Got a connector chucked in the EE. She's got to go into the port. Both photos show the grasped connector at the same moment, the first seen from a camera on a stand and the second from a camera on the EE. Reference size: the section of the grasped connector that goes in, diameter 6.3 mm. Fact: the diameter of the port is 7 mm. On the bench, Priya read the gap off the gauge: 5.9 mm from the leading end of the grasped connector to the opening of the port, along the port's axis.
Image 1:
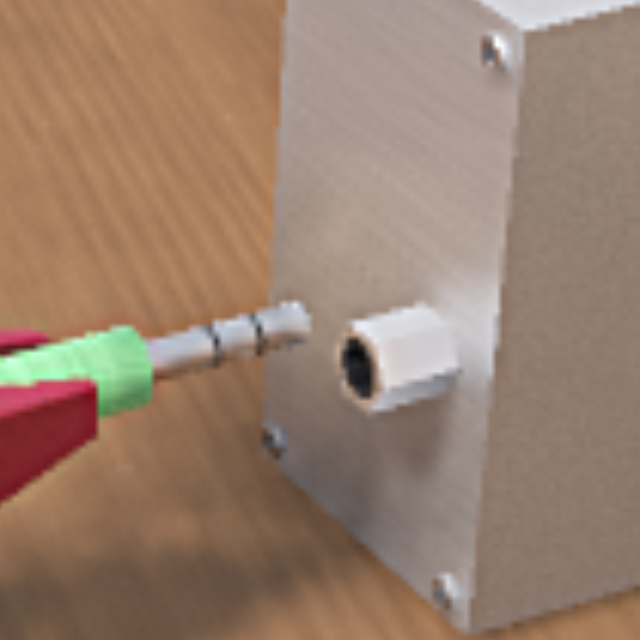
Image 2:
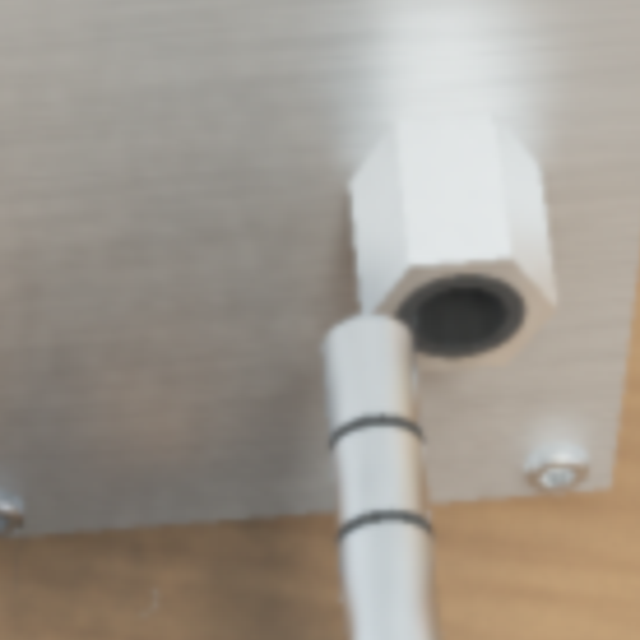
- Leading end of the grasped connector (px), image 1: (304, 321)
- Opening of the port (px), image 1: (358, 368)
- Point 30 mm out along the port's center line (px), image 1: (188, 414)
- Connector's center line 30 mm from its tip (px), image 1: (133, 366)
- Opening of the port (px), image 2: (460, 317)
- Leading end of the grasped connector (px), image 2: (367, 334)
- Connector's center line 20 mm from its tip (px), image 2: (388, 580)
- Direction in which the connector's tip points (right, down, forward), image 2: [-0.07, -0.91, 0.41]
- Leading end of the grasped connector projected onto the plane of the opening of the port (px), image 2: (361, 266)
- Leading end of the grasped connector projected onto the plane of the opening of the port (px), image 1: (337, 312)
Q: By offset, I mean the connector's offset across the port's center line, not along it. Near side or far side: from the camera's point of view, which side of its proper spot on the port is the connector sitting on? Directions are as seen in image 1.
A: Far side
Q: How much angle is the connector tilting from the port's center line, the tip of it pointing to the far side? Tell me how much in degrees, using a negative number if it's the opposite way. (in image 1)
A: 0
